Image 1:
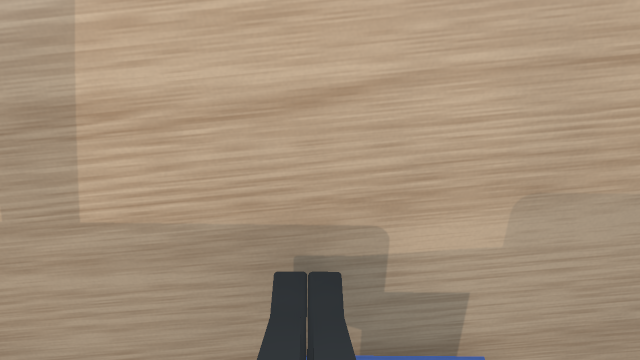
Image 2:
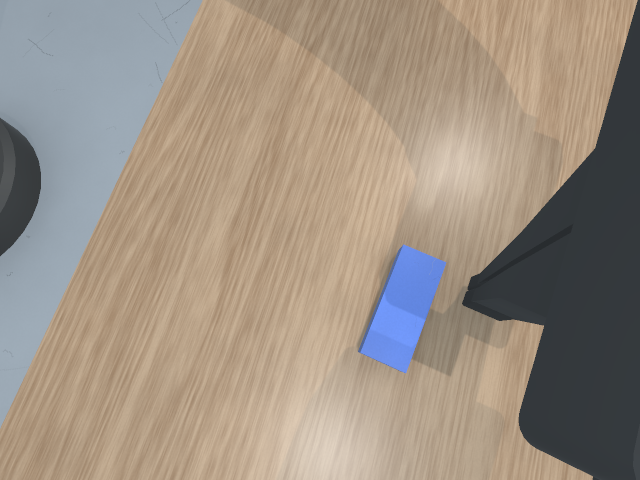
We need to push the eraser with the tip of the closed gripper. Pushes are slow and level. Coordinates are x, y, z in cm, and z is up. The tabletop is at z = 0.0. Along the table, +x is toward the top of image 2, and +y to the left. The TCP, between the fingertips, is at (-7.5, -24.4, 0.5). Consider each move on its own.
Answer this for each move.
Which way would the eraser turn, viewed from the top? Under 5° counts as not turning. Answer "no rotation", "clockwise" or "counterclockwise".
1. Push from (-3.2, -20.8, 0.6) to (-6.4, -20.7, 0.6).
no rotation
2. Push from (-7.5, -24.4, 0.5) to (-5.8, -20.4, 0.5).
counterclockwise
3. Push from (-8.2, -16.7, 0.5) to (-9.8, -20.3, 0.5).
counterclockwise
